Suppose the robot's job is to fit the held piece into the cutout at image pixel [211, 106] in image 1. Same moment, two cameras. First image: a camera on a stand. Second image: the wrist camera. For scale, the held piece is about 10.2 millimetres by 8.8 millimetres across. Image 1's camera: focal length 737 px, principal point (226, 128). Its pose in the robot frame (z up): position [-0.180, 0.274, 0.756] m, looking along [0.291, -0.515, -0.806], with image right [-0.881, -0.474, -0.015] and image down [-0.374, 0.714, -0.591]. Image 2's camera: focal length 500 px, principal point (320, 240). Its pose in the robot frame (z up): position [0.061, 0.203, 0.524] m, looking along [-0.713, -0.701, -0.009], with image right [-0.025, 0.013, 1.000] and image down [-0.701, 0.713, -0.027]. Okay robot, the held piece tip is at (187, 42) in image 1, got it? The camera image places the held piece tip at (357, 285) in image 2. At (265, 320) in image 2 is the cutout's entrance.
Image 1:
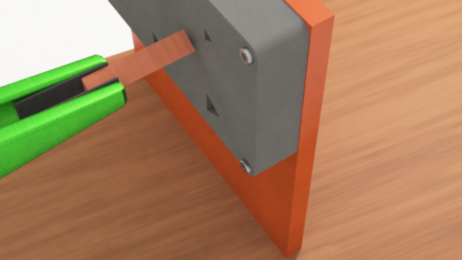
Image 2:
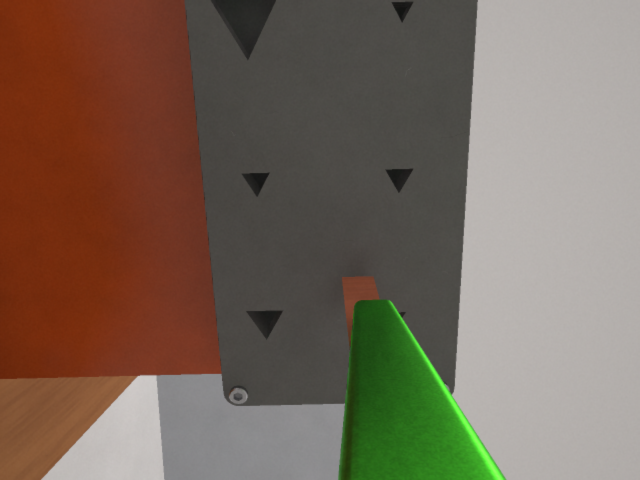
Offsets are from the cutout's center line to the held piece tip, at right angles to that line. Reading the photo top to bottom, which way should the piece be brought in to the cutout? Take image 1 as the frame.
Toward the bottom
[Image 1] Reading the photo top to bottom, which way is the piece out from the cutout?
Toward the top
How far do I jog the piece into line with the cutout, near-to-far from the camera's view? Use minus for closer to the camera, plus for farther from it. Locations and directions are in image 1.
+17.1 mm
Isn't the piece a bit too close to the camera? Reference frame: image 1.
Yes
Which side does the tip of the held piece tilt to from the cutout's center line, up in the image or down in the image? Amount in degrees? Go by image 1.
0°
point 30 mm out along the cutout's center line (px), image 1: (151, 138)
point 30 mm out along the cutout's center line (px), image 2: (254, 369)
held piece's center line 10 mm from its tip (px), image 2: (359, 297)
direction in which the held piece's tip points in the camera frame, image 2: [0.00, -0.30, 0.95]
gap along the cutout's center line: 1.9 mm
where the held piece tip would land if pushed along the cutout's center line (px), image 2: (357, 282)
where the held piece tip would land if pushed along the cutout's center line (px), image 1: (191, 40)
